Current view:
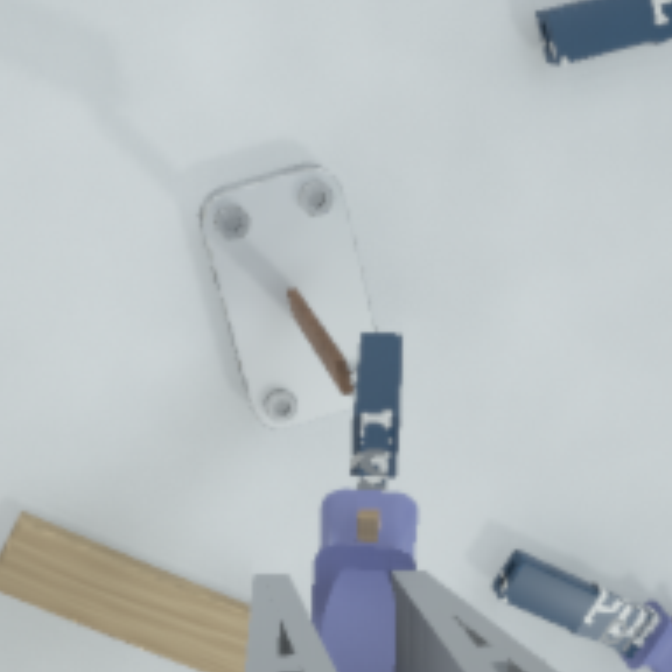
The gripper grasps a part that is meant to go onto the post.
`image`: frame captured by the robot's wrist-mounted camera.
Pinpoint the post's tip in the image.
[344, 377]

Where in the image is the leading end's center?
[380, 361]

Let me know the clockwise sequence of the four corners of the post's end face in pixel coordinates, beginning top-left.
[334, 362], [346, 358], [354, 392], [342, 396]

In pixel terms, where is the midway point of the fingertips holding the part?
[336, 612]

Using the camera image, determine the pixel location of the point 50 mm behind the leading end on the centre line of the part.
[363, 586]

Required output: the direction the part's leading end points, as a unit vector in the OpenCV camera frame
[0.25, -0.51, 0.82]

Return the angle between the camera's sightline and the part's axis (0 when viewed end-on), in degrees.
31.8 deg

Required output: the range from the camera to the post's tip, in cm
18.4 cm

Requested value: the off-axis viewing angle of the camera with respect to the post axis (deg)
23.5 deg

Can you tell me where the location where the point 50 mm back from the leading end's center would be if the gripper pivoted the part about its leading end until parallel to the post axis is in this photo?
[488, 503]

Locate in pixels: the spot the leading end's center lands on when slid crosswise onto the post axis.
[349, 384]

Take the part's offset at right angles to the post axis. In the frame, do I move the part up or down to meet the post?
down

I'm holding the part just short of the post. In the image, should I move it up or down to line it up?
down

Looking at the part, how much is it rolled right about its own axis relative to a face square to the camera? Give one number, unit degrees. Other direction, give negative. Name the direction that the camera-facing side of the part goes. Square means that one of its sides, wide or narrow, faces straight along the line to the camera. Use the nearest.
-0.6

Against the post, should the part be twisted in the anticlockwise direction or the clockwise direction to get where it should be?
anticlockwise

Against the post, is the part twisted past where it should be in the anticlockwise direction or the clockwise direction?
clockwise

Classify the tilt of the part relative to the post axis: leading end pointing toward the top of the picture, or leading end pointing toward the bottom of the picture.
up

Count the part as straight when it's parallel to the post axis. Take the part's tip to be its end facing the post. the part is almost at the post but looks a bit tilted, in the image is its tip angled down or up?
its tip is angled up.
